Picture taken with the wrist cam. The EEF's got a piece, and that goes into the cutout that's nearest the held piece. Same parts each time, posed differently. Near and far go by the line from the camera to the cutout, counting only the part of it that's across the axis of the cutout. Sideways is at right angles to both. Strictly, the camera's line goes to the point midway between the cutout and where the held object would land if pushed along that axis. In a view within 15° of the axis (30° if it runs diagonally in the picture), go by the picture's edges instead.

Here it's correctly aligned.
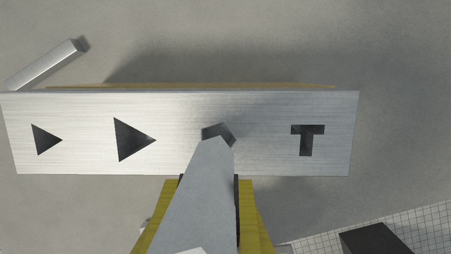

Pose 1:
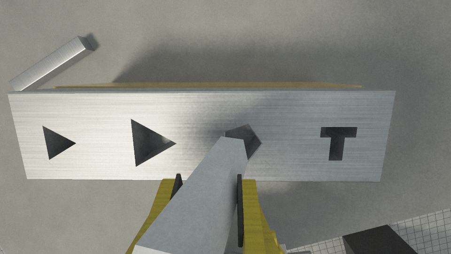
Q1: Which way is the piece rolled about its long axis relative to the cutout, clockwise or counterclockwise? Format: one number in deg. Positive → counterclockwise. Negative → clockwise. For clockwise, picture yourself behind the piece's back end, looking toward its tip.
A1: -23
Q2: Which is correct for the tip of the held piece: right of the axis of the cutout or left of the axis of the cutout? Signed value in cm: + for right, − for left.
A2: -0.60
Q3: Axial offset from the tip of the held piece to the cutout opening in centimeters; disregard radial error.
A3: 1.32 cm

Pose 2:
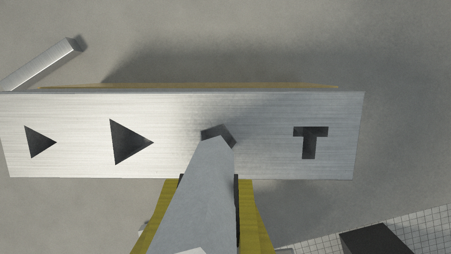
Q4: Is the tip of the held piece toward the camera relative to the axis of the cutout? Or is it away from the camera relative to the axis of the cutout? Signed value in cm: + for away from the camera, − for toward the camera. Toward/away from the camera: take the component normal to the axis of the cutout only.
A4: 0.00
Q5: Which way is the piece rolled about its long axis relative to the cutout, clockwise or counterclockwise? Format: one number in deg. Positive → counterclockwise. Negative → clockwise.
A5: 0
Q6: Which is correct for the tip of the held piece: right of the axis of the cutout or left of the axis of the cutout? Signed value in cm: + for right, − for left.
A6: 0.00
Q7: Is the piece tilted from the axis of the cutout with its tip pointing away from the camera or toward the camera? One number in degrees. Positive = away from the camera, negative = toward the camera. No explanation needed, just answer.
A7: 0
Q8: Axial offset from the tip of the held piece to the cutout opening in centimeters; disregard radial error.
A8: 1.61 cm

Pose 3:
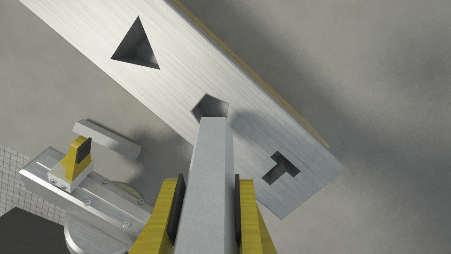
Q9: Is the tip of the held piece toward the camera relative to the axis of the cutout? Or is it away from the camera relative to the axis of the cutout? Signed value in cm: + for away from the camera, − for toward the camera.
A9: 0.07
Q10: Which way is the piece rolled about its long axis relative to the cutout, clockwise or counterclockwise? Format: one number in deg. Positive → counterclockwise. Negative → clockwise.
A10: 23
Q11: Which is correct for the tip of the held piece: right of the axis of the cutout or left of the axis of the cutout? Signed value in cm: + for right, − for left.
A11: 0.57
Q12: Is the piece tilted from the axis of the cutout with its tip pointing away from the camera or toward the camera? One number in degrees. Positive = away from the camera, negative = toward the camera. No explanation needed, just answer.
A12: -12
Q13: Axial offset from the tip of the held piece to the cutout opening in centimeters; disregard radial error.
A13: 2.01 cm

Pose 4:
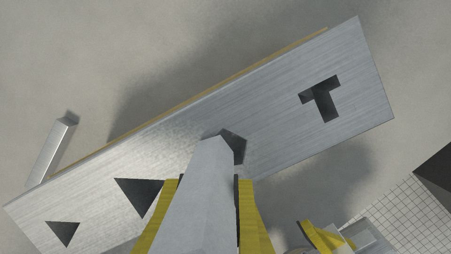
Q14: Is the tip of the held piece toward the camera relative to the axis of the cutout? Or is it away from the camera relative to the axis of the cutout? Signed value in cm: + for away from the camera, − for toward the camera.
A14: 0.11
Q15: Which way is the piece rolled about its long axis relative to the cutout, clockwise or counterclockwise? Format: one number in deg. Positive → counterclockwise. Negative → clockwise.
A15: -28
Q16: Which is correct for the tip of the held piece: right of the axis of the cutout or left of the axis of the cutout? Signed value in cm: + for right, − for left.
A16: -0.61
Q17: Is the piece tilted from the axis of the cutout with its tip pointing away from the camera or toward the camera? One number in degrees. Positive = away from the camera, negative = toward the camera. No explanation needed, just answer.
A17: 0
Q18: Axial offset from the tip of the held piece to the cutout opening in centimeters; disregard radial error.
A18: 0.17 cm

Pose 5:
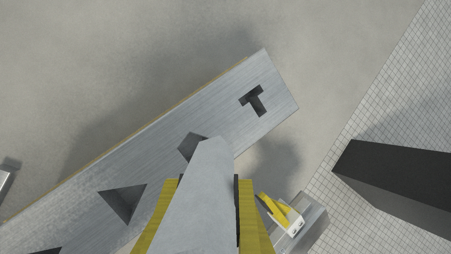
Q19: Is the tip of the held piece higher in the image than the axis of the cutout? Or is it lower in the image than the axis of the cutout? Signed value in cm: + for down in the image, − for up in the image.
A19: -0.36
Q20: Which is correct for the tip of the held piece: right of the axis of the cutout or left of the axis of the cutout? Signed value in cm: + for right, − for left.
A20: 0.46
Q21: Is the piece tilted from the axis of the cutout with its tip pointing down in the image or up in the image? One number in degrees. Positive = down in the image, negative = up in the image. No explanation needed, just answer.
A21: -10
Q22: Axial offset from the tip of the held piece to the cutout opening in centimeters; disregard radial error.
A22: Unclear from nearly end-on: roughly 2.30 to 3.90 cm. A look from the side would settle it.

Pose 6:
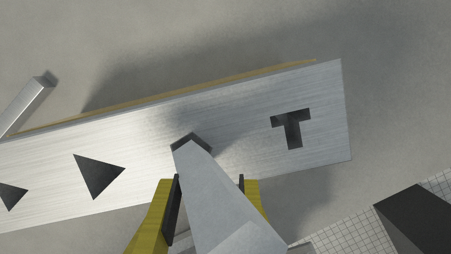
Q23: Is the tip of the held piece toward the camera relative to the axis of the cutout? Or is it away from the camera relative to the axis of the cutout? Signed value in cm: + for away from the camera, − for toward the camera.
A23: 0.06
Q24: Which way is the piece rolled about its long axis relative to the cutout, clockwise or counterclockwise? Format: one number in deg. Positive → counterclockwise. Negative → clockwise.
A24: -1
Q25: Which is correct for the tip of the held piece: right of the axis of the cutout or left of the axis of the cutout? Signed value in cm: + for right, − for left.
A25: 0.05
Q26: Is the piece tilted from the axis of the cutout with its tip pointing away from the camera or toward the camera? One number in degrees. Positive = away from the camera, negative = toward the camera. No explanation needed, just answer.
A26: 13
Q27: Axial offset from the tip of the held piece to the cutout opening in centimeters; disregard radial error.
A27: 0.47 cm

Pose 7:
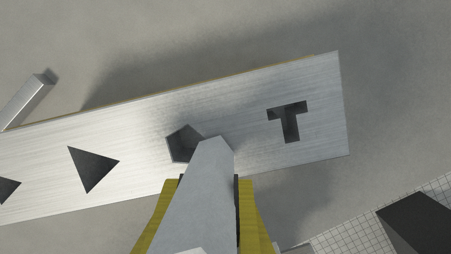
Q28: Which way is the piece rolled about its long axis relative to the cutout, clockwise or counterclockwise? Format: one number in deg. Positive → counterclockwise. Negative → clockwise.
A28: -13
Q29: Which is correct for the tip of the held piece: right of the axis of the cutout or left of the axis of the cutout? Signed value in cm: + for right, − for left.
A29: 1.42
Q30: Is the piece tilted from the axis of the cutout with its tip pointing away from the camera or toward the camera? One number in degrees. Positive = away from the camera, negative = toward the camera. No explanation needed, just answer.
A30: 0
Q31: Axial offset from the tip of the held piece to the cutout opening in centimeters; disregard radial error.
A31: 0.19 cm
